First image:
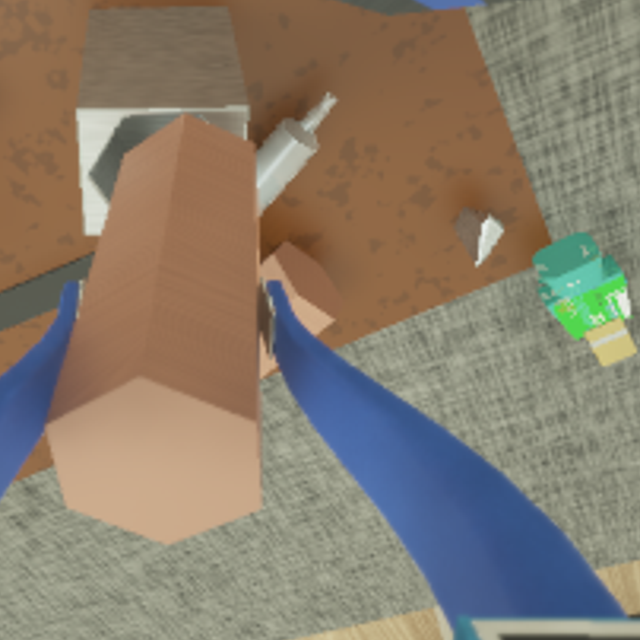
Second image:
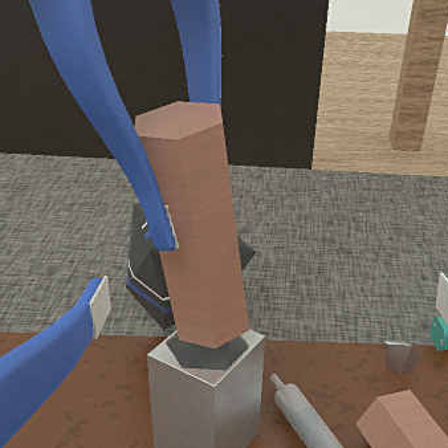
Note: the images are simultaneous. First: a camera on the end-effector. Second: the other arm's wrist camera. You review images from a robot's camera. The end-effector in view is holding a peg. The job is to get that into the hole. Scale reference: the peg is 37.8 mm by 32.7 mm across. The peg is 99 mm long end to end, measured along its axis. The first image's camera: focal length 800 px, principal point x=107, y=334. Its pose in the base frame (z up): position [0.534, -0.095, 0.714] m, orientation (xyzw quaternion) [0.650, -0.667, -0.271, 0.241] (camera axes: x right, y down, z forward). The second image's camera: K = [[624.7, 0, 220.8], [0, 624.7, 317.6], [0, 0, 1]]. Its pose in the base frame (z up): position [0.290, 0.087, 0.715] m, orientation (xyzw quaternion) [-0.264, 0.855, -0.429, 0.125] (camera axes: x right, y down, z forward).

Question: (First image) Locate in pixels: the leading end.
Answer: x=192, y=183

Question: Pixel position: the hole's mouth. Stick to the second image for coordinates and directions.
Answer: x=207, y=344

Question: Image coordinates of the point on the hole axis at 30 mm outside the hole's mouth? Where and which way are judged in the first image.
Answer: x=164, y=242

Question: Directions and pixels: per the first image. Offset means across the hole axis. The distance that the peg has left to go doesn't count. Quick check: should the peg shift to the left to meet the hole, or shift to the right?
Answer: It should shift to the left.

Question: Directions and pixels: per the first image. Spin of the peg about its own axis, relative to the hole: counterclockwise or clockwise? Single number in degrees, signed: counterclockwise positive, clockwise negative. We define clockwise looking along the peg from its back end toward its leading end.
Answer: -22.9

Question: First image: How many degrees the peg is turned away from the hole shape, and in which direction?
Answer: 22.9° clockwise

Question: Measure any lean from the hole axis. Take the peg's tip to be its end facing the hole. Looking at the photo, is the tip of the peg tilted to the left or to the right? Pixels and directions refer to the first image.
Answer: To the right.

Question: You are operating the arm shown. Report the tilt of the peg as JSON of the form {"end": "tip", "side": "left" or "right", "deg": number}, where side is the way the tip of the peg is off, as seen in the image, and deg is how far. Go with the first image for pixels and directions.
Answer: {"end": "tip", "side": "right", "deg": 5.8}

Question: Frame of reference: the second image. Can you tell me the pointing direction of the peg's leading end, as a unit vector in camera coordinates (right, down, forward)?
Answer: [0.12, 0.77, 0.63]

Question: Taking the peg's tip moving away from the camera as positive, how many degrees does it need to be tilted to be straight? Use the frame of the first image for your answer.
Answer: -5.7°

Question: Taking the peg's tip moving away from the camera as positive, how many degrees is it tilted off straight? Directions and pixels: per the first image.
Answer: 5.7°

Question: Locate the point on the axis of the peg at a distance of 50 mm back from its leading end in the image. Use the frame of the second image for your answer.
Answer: x=197, y=231

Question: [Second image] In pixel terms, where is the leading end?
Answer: x=213, y=322

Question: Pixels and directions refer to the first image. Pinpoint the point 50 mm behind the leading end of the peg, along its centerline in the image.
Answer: x=177, y=293

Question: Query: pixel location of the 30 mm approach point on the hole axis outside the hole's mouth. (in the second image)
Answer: x=207, y=291

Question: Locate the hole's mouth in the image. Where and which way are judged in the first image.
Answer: x=161, y=175

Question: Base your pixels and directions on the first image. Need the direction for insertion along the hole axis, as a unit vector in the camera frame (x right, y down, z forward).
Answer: [0.03, -0.68, 0.74]

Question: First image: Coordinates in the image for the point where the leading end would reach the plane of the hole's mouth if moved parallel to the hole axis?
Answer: x=190, y=168

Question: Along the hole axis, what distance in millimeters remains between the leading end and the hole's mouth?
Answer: 7 mm

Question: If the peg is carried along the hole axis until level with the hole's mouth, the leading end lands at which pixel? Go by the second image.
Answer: x=213, y=334
